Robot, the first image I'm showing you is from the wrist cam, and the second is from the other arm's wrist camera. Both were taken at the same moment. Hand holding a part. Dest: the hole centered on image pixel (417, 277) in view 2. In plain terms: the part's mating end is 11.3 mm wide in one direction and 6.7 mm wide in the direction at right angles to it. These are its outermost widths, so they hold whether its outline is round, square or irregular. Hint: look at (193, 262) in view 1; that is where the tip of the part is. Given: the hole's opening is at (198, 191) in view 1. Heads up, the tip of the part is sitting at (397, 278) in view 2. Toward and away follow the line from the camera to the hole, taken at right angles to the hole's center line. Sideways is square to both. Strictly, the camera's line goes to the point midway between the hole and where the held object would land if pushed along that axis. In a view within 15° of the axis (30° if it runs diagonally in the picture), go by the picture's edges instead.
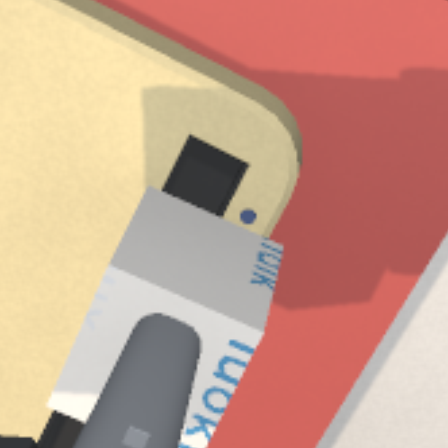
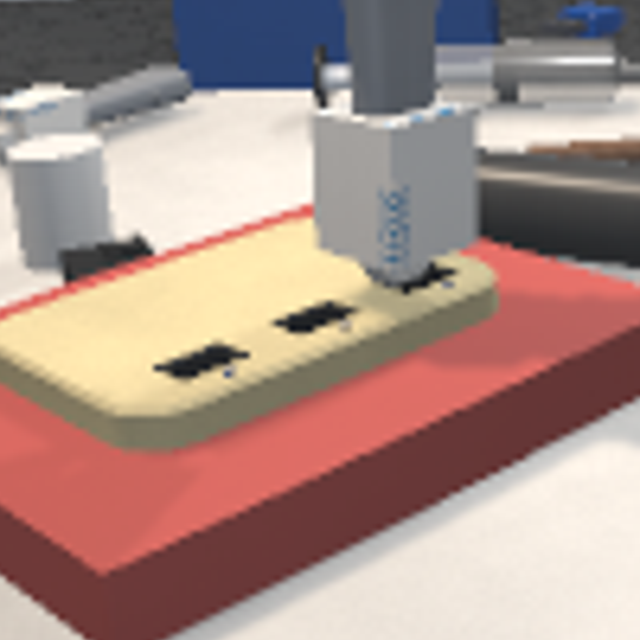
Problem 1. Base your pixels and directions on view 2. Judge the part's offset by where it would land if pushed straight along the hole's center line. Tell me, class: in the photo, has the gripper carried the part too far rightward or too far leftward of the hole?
It has carried it too far leftward.
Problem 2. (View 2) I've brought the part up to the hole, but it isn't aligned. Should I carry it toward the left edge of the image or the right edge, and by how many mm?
The right edge, 3.4 mm
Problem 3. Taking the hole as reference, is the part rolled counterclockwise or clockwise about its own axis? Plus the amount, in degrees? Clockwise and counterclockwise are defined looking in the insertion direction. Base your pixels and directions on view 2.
Counterclockwise, 2 degrees
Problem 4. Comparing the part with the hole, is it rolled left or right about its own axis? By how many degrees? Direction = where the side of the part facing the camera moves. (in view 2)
Right, 2 degrees
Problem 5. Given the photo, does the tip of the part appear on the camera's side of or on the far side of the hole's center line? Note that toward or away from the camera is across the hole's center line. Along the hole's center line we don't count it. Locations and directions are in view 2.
Camera's side
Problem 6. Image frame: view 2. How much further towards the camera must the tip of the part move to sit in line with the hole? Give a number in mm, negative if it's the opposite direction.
-7.8
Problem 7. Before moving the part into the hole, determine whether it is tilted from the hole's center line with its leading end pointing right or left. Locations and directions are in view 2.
Left
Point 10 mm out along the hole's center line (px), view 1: (183, 224)
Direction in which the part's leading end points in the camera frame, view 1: [0.04, -0.42, 0.91]
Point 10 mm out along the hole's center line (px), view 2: (414, 221)
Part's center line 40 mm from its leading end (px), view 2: (391, 34)
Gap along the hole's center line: 3.0 mm
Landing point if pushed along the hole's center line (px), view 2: (398, 295)
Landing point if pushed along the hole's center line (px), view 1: (197, 251)
